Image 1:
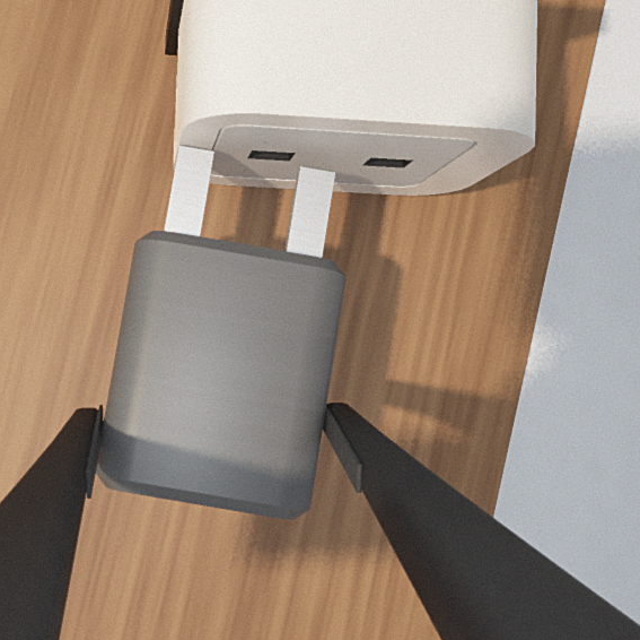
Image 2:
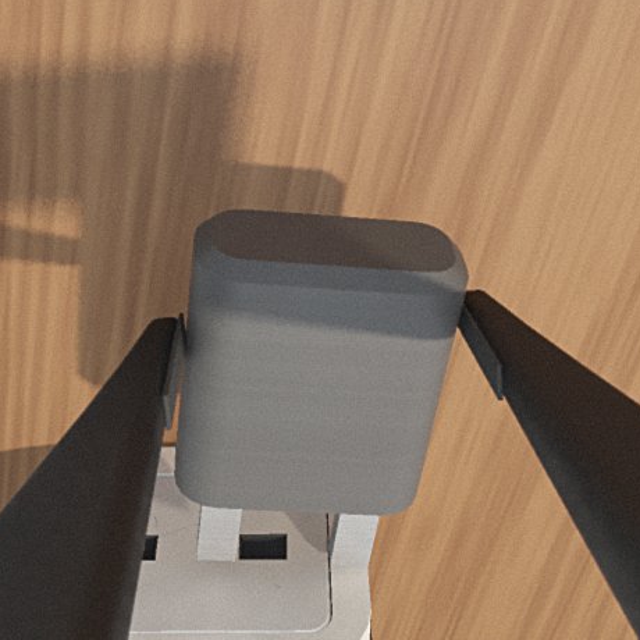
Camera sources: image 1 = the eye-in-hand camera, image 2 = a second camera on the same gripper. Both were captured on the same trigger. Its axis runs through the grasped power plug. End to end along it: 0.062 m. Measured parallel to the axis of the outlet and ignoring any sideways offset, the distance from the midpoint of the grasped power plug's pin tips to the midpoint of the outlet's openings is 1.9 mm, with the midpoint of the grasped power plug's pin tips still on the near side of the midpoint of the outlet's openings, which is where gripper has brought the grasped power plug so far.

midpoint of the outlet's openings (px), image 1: (329, 159)
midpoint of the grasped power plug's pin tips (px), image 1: (256, 159)
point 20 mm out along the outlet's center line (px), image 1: (326, 266)
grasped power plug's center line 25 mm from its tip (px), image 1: (234, 295)
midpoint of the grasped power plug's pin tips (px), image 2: (281, 555)
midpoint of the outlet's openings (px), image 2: (197, 547)
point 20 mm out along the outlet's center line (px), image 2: (191, 458)
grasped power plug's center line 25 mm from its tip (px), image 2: (300, 442)
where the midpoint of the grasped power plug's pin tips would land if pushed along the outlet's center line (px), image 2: (282, 563)
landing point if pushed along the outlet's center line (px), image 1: (256, 149)
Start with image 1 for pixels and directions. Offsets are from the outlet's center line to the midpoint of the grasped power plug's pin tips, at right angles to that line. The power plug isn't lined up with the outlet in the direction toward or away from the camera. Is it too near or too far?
Too near
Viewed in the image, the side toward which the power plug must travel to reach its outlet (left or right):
Right
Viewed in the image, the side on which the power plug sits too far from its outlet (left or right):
Left
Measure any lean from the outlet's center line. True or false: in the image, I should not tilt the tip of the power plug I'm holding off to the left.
False
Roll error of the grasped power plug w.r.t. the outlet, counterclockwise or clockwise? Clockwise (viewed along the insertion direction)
counterclockwise
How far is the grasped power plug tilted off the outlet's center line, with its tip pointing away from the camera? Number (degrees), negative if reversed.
+2
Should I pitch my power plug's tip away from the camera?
No.
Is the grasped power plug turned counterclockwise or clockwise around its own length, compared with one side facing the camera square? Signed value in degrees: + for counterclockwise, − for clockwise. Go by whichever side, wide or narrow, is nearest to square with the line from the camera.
-3
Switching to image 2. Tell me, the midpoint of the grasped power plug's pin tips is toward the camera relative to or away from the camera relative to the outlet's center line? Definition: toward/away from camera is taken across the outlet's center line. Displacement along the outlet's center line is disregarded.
toward
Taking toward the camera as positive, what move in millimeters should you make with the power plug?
-4.7 mm
